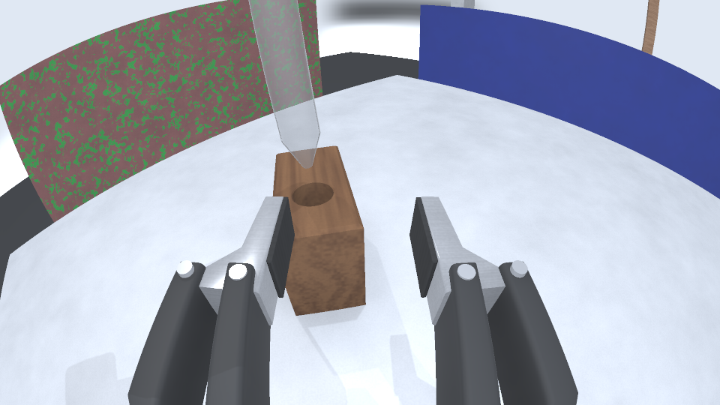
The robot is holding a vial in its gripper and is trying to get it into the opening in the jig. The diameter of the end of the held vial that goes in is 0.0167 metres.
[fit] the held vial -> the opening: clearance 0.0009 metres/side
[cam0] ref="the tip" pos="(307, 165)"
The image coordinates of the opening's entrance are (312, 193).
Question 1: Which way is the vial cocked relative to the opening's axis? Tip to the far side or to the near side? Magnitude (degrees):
2° to the far side
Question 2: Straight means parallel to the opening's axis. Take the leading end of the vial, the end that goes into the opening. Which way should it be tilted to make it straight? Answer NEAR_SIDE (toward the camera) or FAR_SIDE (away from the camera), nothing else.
NEAR_SIDE
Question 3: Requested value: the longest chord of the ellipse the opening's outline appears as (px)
41
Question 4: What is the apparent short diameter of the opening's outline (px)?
23
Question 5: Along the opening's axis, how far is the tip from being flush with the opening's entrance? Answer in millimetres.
11 mm
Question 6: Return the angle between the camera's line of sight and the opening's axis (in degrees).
56
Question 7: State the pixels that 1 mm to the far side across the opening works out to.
1.3
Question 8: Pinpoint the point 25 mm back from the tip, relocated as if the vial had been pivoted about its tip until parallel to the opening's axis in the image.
(300, 112)
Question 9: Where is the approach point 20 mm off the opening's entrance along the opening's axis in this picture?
(307, 152)
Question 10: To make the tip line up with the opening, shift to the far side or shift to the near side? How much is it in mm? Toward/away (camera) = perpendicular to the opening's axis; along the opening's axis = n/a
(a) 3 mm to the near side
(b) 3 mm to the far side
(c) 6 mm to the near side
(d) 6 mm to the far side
c
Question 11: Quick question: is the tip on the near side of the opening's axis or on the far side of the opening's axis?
Far side
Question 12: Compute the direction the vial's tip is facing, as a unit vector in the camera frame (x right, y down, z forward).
[0.10, 0.76, 0.64]
